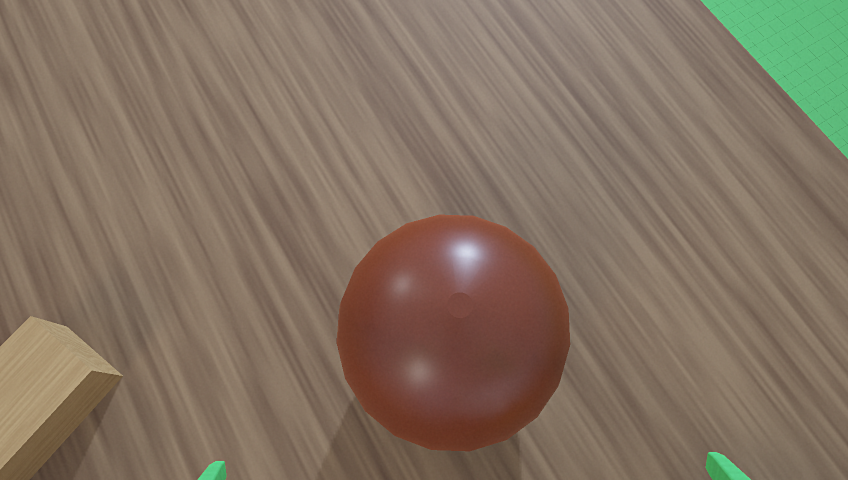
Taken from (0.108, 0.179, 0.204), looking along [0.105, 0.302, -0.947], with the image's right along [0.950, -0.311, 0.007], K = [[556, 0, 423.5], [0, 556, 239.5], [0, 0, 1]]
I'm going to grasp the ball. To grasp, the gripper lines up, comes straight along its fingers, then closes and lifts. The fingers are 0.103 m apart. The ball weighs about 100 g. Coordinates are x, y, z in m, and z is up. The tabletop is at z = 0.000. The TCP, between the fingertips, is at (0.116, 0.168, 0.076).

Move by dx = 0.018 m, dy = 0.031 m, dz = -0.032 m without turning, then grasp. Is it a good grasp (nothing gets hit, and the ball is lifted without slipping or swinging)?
Yes

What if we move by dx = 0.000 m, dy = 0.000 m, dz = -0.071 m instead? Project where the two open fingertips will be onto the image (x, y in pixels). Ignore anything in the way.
(295, 454) and (603, 448)
